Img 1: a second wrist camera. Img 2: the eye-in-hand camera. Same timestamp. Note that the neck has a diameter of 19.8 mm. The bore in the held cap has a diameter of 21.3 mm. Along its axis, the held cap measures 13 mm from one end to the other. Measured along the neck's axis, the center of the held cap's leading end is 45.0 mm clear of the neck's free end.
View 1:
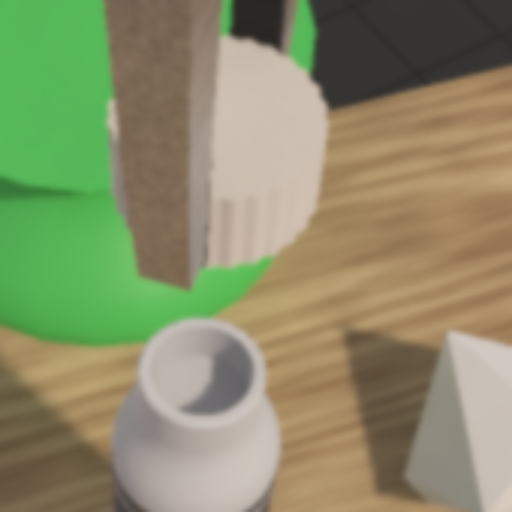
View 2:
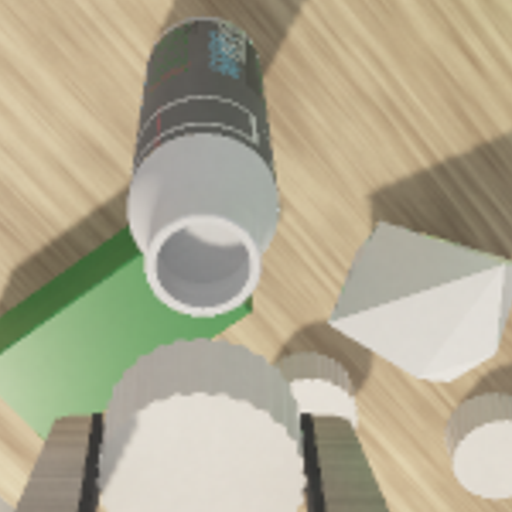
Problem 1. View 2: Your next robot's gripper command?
It's lined up and straight, so push it straight on.
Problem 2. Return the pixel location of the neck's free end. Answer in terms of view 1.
(202, 370)
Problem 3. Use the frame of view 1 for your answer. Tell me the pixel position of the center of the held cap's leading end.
(215, 184)
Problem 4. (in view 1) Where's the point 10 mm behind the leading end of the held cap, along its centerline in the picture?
(217, 132)
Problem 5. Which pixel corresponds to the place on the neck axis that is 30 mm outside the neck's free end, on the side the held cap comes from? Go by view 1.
(211, 255)
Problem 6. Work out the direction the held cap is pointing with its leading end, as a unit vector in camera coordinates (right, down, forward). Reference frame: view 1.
[-0.06, 0.58, 0.81]
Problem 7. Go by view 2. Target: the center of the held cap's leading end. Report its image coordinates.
(203, 422)
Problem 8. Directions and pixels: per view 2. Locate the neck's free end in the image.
(203, 266)
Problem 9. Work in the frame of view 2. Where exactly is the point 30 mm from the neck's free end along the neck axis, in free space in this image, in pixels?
(203, 363)
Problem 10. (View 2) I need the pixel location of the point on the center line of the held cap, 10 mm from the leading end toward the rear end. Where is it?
(201, 466)
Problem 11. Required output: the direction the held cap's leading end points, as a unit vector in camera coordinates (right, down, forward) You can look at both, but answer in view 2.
[0.01, -0.38, 0.93]
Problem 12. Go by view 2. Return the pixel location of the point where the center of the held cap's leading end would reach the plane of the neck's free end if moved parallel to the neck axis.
(203, 265)
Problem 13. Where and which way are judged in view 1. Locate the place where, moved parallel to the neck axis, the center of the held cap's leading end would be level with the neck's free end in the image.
(200, 369)
